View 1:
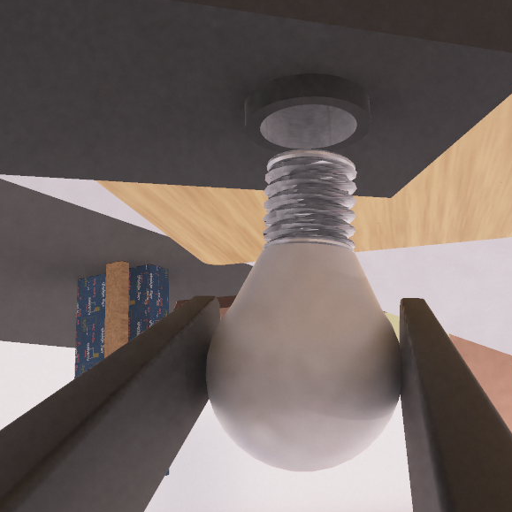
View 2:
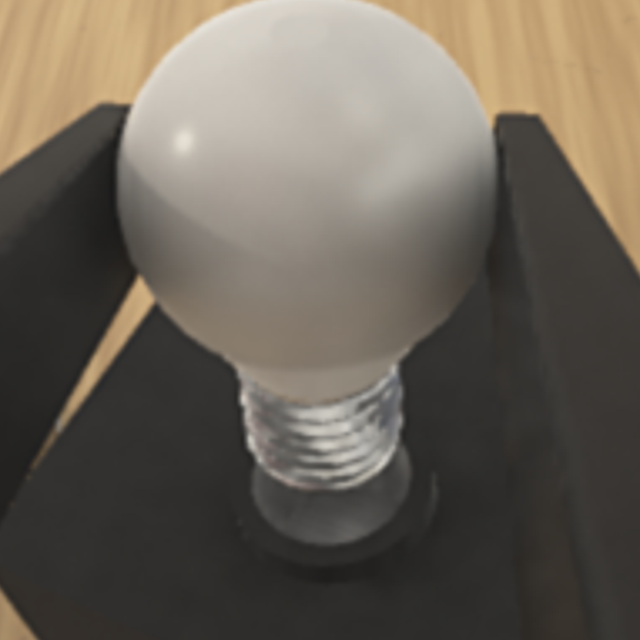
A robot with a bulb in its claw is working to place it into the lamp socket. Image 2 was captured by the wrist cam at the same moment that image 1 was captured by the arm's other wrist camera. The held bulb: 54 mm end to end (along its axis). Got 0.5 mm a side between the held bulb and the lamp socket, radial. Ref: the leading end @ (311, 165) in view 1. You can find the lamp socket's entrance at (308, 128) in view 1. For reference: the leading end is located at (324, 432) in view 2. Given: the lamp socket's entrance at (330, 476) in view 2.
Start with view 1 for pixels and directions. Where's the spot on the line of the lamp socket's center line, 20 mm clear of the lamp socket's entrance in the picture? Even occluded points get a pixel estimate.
(315, 231)

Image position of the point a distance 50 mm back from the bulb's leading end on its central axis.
(302, 446)

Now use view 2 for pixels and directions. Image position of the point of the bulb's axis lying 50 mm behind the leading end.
(301, 70)

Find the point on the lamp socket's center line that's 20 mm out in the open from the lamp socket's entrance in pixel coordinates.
(306, 371)

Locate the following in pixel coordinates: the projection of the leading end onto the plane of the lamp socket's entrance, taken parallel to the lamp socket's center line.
(332, 465)

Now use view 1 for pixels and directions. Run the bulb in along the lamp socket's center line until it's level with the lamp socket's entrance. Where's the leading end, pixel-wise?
(309, 131)

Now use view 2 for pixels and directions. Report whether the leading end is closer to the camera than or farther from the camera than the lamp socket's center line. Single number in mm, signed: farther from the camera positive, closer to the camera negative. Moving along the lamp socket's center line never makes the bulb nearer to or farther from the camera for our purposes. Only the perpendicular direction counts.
1.4

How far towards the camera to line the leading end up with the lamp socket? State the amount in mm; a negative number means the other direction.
1.4

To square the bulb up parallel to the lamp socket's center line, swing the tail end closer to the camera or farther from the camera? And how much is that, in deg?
0 degrees

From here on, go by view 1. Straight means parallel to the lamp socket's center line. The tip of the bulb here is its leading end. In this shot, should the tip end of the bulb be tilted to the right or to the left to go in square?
It should be tilted to the left.

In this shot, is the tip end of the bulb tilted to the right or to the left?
It's tilted to the right.
